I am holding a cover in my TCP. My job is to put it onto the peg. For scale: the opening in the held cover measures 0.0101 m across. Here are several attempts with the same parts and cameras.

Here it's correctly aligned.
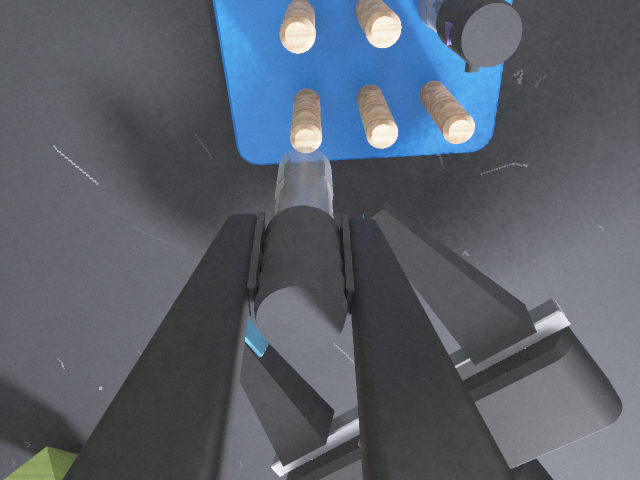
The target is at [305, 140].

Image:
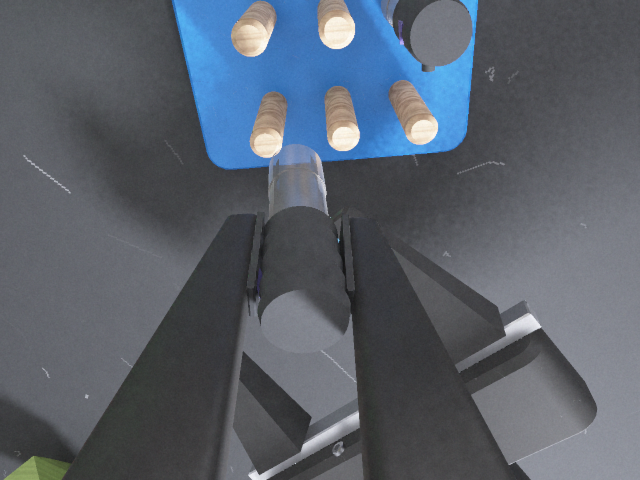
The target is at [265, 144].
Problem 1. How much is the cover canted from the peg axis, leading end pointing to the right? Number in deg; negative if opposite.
-3
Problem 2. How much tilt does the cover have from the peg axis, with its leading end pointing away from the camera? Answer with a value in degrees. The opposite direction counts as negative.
-1
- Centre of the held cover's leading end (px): [295, 168]
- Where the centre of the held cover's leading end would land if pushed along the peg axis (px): [297, 141]
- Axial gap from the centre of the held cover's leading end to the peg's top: 1.85 cm

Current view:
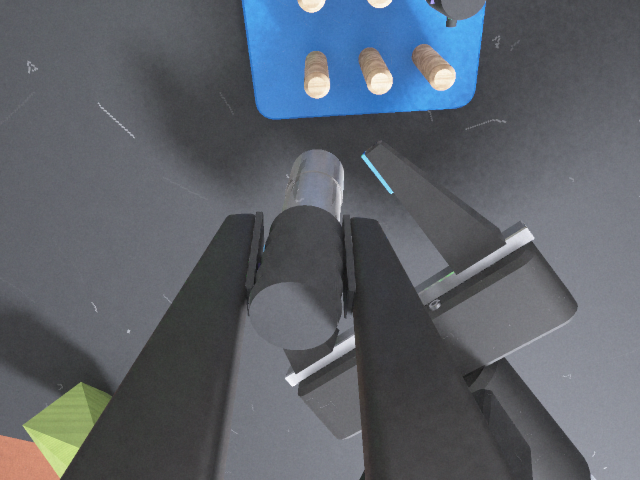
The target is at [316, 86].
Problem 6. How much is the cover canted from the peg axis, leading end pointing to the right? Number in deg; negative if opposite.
+5
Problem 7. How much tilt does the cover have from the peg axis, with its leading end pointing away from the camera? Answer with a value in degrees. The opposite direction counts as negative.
+1
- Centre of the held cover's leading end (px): [317, 173]
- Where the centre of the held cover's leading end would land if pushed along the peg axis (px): [316, 102]
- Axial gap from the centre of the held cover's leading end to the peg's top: 6.01 cm

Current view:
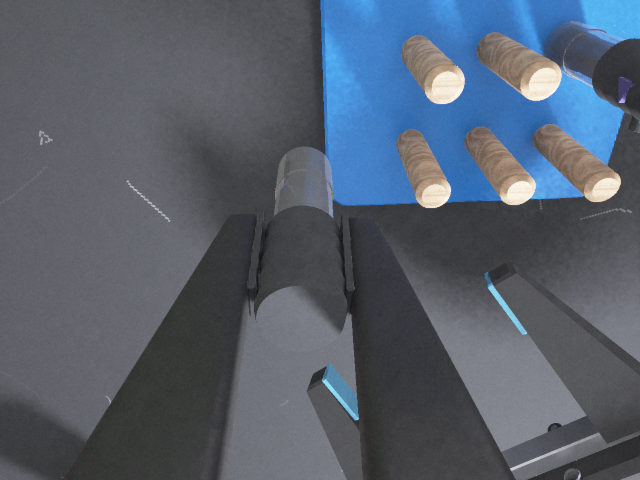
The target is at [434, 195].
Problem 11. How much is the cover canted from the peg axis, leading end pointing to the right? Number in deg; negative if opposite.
0
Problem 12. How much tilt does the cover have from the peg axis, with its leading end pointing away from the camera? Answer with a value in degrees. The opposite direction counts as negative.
0
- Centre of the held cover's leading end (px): [304, 170]
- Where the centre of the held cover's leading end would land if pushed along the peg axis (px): [304, 170]
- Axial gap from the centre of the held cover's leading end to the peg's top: 0.02 cm

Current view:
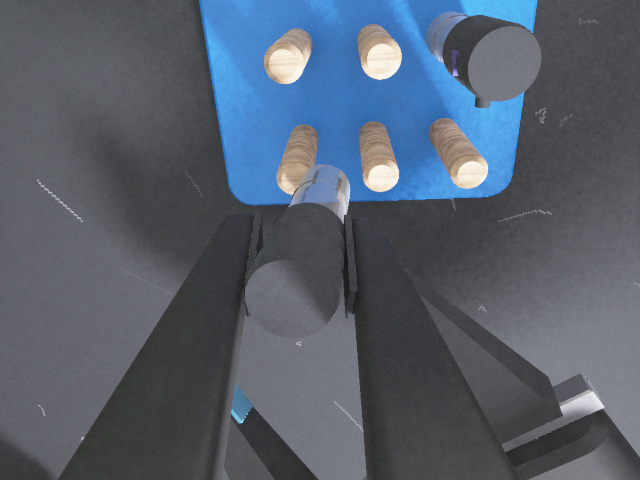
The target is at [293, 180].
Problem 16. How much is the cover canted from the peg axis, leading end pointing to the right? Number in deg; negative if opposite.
+4
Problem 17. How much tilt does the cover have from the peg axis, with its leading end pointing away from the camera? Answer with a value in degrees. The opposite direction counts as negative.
+4
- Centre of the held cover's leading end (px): [324, 189]
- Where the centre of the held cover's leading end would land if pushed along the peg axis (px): [324, 188]
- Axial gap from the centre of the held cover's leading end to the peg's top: 0.08 cm

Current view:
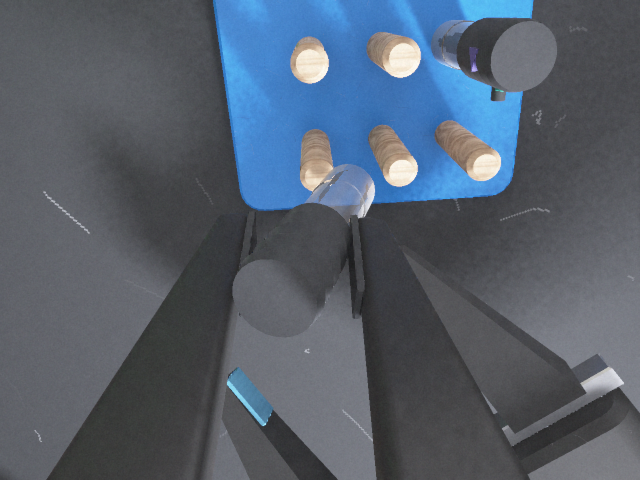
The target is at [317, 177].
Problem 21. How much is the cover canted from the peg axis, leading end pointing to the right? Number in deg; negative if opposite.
+16
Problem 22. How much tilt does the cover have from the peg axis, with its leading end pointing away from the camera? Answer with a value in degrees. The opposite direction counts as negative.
+3
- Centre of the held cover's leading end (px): [349, 189]
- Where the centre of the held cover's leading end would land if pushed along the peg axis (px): [347, 181]
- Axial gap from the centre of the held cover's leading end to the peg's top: 0.62 cm

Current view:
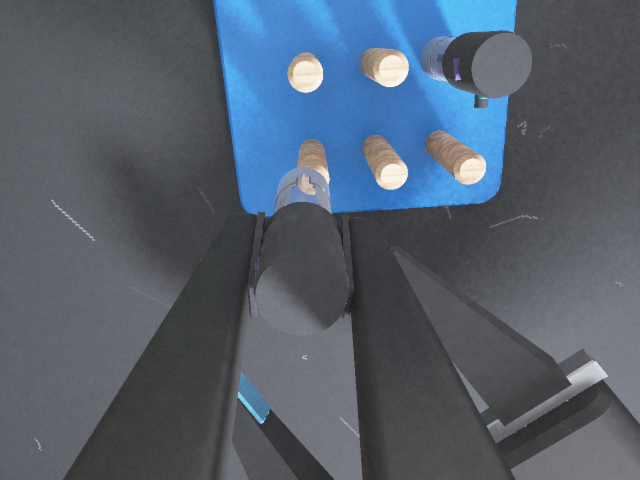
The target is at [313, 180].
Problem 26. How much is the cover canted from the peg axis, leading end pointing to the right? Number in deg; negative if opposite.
0
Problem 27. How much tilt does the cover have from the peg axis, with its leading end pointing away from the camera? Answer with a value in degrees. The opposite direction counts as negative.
0
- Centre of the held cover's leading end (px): [303, 192]
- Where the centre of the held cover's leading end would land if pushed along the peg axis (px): [303, 179]
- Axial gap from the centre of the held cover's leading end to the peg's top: 1.19 cm

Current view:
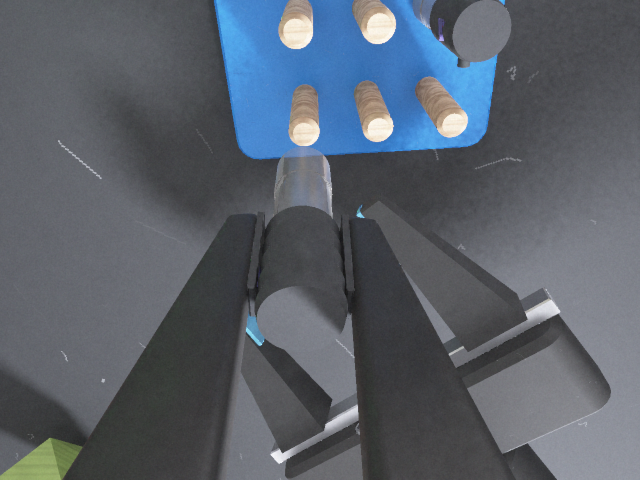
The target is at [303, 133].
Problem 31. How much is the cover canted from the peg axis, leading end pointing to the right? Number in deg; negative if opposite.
0
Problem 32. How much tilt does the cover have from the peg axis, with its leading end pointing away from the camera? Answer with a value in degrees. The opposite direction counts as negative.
0
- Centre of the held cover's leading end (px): [303, 170]
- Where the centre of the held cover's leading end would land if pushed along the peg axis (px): [304, 133]
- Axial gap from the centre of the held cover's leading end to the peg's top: 2.65 cm
